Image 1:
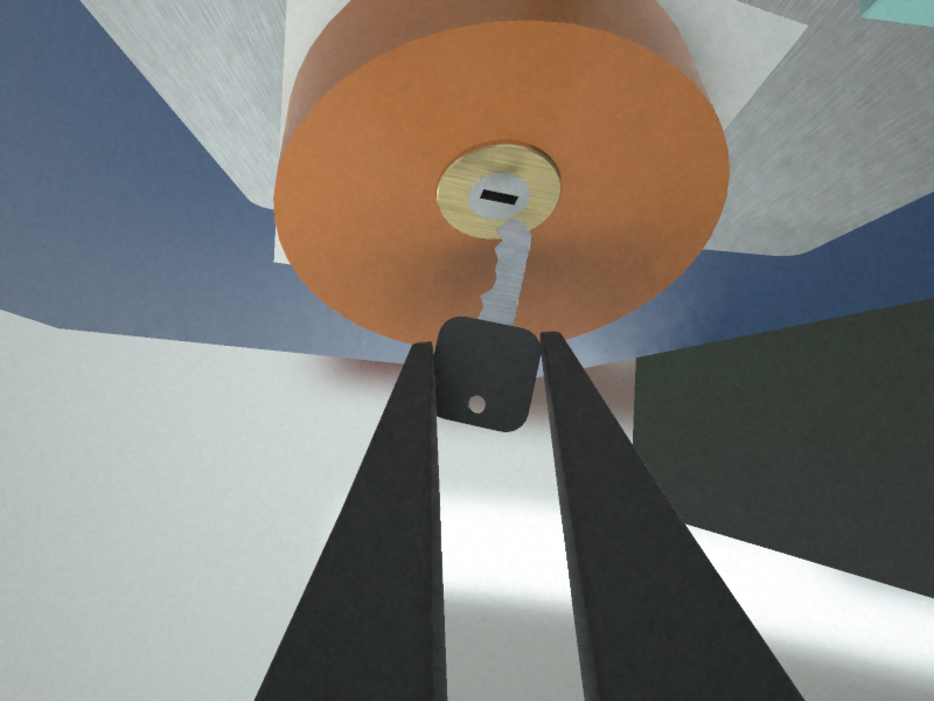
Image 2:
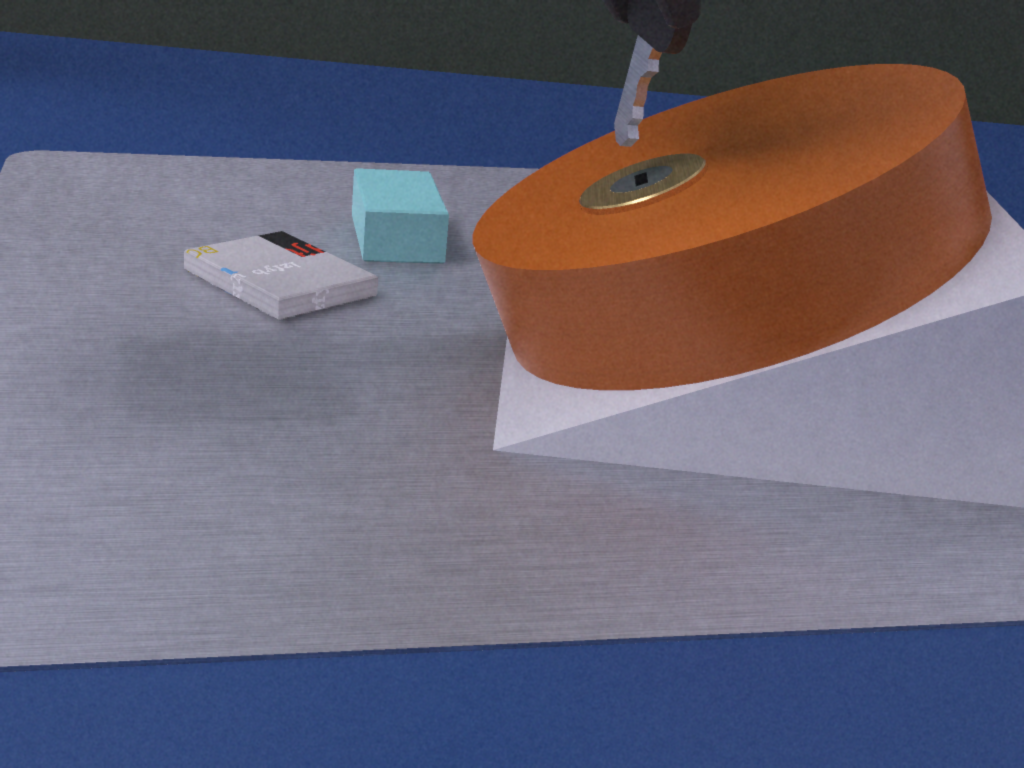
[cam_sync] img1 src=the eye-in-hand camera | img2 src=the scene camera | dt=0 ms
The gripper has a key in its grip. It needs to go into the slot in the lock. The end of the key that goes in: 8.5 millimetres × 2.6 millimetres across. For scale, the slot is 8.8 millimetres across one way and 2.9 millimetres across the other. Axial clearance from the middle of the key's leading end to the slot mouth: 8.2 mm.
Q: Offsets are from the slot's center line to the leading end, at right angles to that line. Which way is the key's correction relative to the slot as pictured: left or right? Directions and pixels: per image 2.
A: Right
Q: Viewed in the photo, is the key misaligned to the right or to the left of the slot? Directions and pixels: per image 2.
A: Left
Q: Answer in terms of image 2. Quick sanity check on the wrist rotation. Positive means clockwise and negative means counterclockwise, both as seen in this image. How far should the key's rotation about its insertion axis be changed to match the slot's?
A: 22°
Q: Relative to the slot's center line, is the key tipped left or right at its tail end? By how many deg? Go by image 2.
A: 31° right
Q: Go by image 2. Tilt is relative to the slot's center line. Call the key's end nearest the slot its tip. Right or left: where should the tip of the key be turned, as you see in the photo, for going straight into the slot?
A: right
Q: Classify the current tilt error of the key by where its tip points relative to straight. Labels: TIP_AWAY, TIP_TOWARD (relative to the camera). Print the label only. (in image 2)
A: TIP_AWAY
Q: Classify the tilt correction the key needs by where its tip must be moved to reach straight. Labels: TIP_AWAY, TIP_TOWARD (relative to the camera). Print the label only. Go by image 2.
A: TIP_TOWARD
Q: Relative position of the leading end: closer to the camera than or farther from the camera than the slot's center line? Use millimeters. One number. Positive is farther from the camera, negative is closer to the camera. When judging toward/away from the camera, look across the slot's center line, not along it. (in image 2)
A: +3
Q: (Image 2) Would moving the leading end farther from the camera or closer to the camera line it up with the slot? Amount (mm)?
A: 3 mm closer
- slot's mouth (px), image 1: (499, 197)
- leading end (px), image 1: (516, 220)
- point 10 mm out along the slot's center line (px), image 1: (502, 228)
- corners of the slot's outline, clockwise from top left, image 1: (483, 188), (518, 196), (514, 205), (479, 198)
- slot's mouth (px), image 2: (641, 179)
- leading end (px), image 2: (623, 144)
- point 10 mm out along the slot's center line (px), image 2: (627, 137)
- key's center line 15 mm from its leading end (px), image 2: (640, 80)
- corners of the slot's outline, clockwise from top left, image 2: (634, 176), (646, 172), (648, 182), (635, 186)
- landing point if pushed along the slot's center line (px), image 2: (634, 178)
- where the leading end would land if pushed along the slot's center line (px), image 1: (512, 194)
